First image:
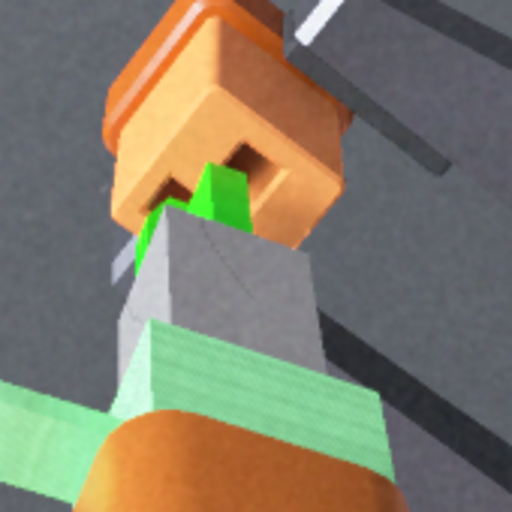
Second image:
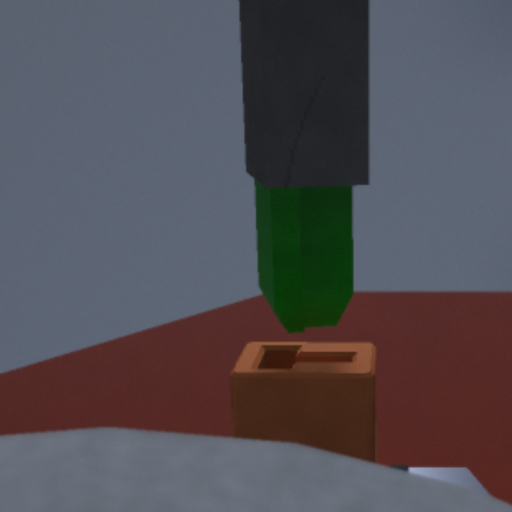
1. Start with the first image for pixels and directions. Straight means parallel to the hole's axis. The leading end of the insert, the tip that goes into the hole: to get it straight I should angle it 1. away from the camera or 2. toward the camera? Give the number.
1
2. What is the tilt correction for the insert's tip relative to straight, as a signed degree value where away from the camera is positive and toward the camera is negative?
+1.7°
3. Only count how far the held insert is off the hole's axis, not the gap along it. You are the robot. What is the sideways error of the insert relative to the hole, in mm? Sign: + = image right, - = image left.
-1.7 mm
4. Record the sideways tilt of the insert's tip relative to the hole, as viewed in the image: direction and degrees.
Left, 2.7°
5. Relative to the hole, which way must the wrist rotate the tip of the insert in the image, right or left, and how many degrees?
Right, 2.7 degrees
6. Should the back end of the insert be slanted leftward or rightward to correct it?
It should be slanted leftward.
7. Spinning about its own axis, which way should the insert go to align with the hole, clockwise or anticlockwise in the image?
It should go clockwise.
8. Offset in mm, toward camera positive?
1.4 mm
